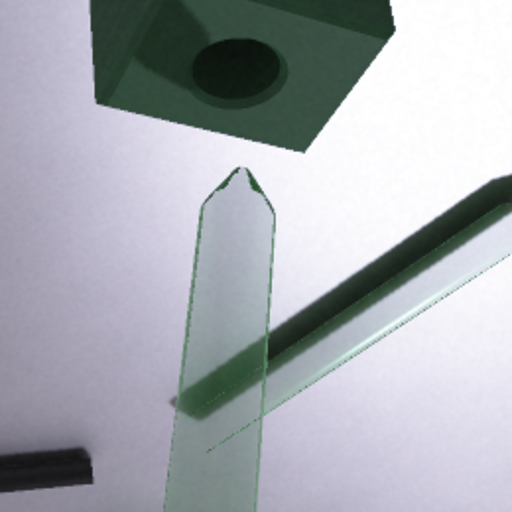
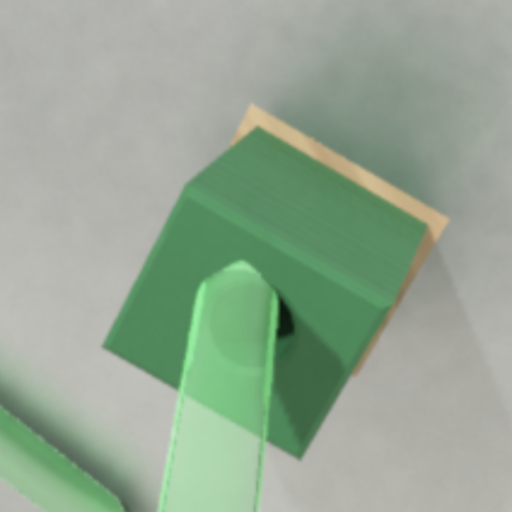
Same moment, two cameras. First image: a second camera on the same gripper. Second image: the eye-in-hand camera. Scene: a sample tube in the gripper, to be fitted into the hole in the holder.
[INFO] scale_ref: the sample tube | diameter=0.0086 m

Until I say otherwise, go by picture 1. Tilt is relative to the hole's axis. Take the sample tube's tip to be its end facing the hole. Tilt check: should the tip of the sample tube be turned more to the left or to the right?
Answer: left
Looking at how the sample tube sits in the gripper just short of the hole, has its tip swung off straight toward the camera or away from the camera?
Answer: Its tip has swung 14.1° away from the camera.
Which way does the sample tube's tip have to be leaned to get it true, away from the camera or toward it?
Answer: Toward
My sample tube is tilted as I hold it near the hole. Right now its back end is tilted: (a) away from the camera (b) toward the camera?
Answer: b
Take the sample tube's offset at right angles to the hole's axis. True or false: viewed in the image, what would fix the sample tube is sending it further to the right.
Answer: True
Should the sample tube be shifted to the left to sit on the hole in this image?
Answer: No
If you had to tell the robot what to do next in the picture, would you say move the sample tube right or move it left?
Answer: I'd say move it right.
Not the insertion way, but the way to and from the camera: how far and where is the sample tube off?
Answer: 8.8 mm too far from the camera
